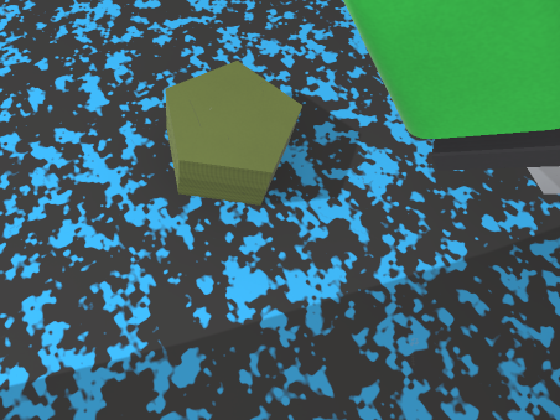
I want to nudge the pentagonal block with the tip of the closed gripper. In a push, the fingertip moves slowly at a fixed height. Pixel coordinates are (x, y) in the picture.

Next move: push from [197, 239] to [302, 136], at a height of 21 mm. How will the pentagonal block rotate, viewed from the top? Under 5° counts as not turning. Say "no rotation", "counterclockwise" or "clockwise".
counterclockwise
